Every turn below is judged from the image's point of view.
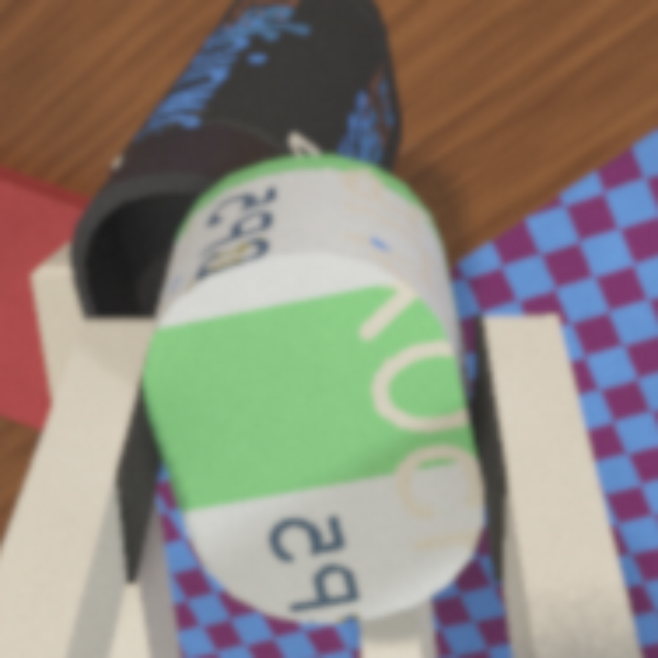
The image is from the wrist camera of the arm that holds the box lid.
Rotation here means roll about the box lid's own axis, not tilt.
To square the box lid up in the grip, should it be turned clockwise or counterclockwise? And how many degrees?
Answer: clockwise, 12°
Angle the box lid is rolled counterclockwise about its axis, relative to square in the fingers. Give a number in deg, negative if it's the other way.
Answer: 12
